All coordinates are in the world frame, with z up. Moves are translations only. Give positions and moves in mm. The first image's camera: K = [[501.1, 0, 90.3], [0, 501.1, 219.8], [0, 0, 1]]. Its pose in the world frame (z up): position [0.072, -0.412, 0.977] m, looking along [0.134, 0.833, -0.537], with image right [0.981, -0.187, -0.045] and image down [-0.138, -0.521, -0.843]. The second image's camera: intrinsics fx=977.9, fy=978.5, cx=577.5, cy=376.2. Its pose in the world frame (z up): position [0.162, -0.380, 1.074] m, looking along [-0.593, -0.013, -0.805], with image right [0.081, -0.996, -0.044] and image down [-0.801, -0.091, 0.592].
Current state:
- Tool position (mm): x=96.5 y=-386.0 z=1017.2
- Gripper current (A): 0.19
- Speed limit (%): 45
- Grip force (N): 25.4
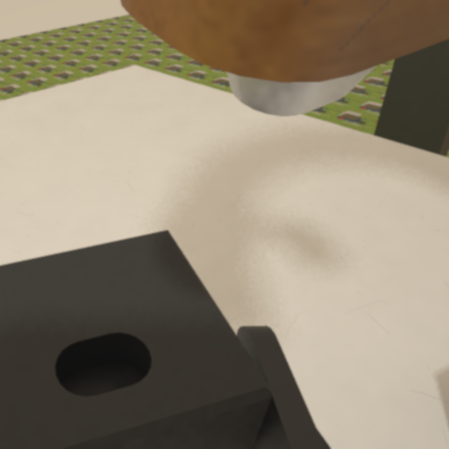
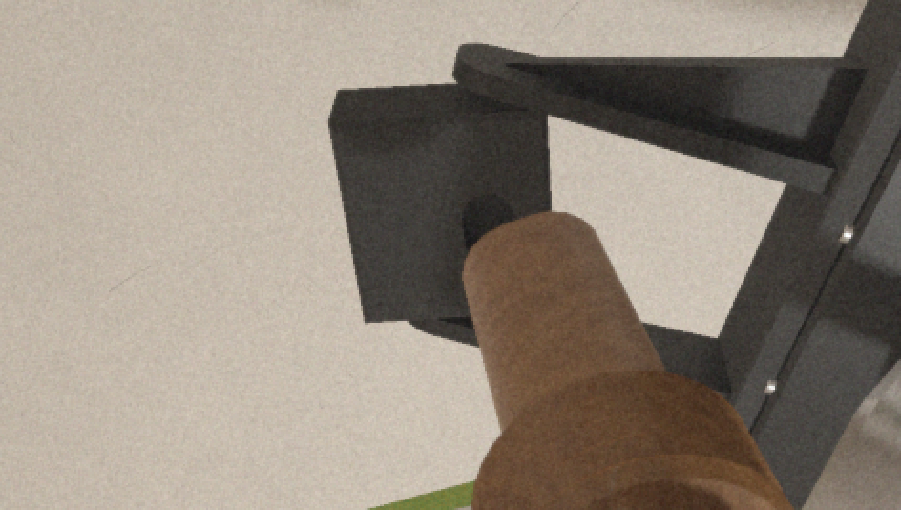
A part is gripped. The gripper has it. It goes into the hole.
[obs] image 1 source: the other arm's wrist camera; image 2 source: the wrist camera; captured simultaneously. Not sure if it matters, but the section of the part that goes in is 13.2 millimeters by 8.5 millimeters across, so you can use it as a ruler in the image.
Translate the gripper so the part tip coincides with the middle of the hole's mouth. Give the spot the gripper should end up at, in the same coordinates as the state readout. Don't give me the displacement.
x=82.2 y=-375.0 z=976.4

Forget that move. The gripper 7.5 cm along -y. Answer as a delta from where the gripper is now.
x=0.0 y=-75.0 z=0.0

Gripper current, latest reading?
0.19 A
